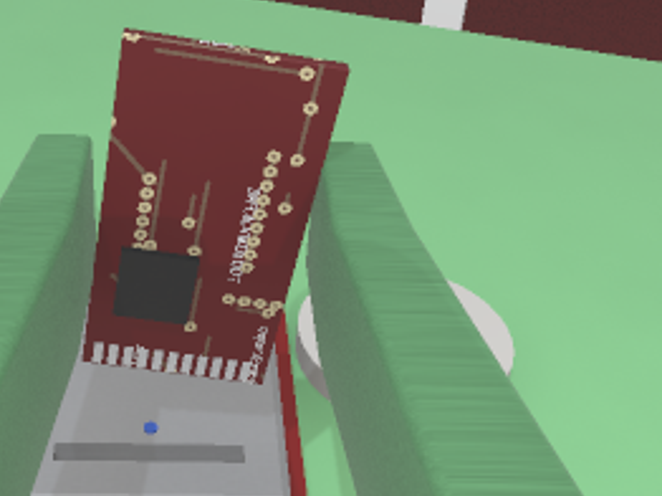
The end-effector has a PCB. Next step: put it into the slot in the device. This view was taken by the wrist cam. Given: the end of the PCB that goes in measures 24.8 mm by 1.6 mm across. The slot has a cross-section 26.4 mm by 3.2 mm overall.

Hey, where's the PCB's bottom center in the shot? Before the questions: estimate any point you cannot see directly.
(172, 369)
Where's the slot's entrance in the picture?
(149, 452)
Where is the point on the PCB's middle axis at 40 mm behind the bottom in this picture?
(223, 117)
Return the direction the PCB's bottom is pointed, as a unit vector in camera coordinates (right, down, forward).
[-0.17, 0.80, 0.57]
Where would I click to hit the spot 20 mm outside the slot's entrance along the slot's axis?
(149, 343)
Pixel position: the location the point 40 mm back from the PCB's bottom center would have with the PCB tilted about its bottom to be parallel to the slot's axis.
(178, 108)
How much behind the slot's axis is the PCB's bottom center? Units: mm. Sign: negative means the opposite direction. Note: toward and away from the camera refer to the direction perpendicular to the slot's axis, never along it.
5
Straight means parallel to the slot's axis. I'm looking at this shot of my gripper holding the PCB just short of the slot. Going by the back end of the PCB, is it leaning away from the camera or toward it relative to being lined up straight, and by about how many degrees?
Toward the camera, 2°
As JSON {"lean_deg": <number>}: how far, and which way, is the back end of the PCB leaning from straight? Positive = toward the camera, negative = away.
{"lean_deg": 2}
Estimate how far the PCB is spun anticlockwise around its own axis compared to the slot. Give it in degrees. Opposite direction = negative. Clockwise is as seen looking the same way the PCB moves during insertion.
-1
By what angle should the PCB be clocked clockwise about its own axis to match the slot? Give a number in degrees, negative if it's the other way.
-1
